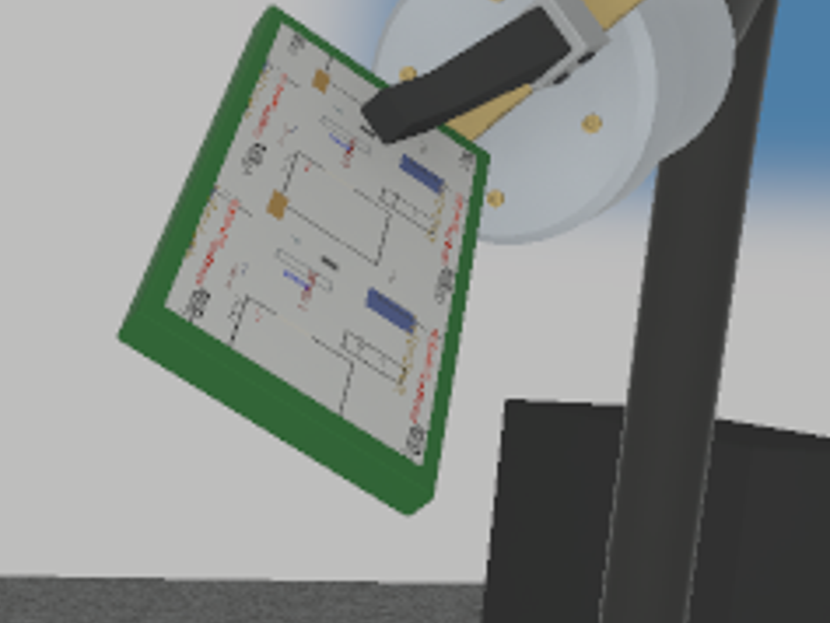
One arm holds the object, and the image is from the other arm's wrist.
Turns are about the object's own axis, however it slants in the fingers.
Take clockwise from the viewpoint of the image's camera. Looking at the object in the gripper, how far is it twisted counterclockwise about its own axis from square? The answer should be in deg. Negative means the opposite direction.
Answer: 6
